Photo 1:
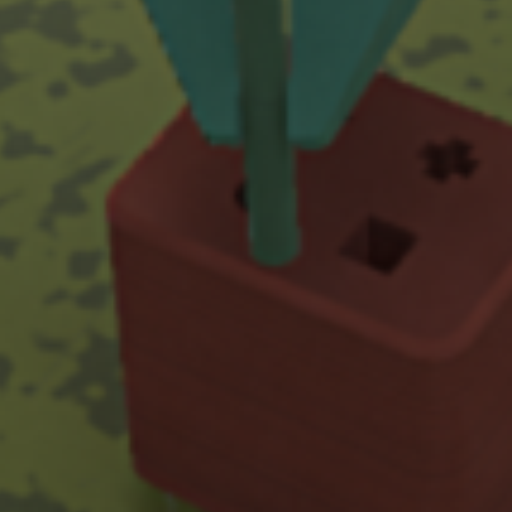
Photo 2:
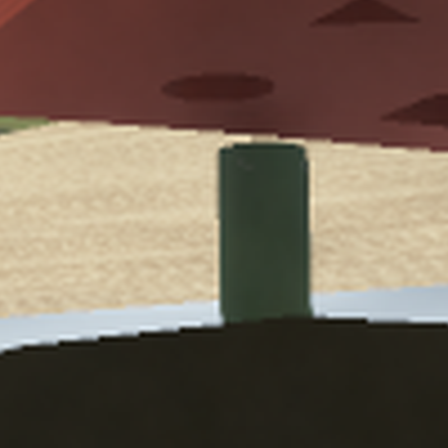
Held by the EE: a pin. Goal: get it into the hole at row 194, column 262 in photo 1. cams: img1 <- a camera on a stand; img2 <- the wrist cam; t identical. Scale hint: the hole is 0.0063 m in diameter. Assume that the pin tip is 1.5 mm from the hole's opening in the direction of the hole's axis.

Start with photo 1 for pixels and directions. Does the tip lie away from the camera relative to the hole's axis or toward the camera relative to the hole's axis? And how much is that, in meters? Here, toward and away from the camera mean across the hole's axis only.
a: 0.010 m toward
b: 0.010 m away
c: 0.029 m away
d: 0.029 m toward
a
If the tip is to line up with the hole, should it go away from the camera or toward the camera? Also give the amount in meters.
Away, 0.010 m
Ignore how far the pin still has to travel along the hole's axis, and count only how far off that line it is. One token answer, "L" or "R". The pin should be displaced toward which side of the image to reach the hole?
L
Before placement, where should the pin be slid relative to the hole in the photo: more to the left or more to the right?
It should be slid more to the left.
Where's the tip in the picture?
(274, 248)
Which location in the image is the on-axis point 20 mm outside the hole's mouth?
(253, 67)
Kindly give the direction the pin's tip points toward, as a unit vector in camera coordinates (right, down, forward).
[0.09, 0.77, 0.63]
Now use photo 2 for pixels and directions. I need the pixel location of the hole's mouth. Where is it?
(219, 88)
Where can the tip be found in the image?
(262, 151)
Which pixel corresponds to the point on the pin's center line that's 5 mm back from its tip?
(264, 232)
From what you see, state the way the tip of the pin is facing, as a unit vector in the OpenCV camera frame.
[-0.02, -1.00, 0.07]
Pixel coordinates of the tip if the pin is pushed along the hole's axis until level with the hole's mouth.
(261, 126)
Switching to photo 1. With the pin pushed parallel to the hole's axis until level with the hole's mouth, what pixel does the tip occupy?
(275, 257)
